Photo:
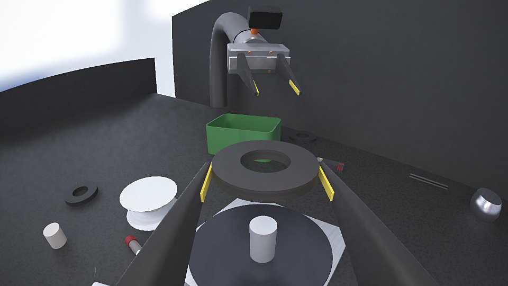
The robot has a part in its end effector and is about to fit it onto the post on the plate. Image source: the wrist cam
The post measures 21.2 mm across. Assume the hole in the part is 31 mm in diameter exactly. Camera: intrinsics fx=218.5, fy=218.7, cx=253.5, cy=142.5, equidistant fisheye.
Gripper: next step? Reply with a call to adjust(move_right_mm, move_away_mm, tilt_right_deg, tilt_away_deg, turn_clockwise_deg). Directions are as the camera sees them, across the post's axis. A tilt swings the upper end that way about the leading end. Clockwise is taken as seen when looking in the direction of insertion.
adjust(0.0, 4.0, 0, 0, 0)
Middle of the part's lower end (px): [265, 170]
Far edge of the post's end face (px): [263, 215]
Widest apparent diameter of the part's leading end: 105 px
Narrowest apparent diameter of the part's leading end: 54 px
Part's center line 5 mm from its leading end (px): [265, 163]
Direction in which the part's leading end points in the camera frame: [-0.01, 0.92, 0.39]
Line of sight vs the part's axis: 60°
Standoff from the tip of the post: 0.050 m
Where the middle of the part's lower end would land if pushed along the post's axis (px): [263, 228]
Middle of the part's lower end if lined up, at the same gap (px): [265, 167]
